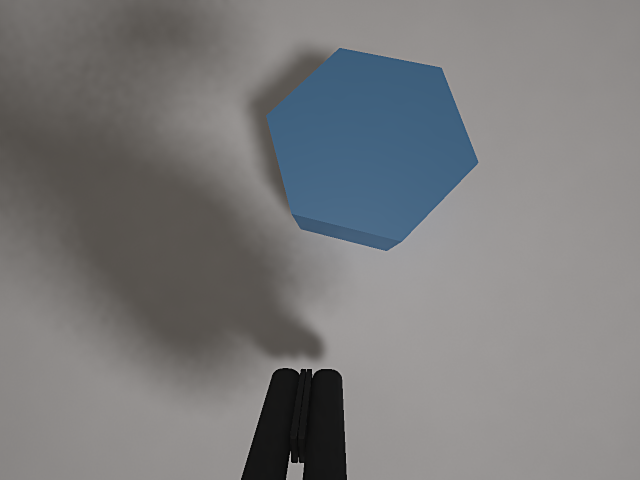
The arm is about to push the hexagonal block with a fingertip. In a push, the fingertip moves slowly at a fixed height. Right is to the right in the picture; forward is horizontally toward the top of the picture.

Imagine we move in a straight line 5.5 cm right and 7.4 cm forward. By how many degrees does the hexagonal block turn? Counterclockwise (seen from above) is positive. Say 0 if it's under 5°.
36

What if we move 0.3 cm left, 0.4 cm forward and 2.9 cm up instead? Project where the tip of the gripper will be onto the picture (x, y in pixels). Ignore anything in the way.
(284, 397)

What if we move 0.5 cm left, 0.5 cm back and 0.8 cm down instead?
(296, 384)
